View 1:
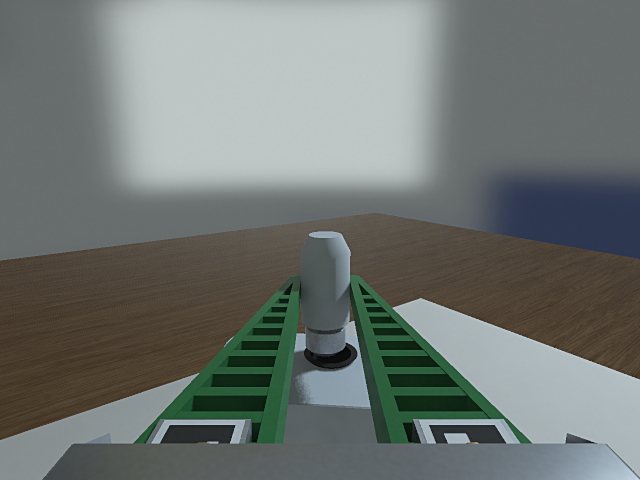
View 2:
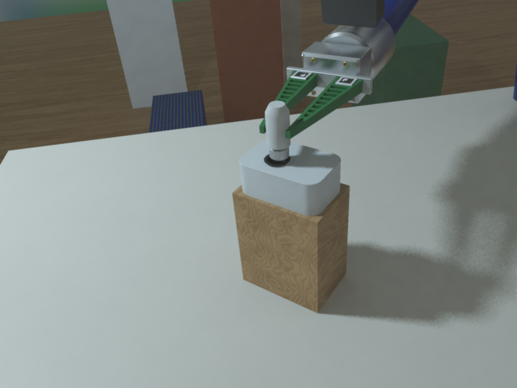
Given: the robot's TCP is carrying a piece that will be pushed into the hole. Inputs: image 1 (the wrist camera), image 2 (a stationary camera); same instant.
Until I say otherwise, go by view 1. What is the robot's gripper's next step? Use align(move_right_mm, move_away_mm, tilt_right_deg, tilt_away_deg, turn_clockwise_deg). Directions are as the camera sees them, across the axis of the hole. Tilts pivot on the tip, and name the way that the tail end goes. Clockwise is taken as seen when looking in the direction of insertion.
align(2.3, 0.4, 0, 0, 0)
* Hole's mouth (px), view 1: (330, 352)
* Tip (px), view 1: (325, 349)
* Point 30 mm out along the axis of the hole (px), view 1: (331, 287)
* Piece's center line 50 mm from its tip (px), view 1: (325, 237)
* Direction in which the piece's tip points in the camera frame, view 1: [0.00, 0.97, 0.22]
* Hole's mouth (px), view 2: (277, 159)
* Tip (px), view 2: (279, 157)
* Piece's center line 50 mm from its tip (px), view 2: (276, 105)
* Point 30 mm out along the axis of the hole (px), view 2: (275, 128)
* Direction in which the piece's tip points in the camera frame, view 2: [0.07, 0.81, 0.58]
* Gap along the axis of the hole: 1.8 mm
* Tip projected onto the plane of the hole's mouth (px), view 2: (279, 159)
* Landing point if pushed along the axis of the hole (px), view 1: (325, 353)
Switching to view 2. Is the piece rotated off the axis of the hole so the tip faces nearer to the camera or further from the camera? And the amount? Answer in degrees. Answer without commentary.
0 degrees
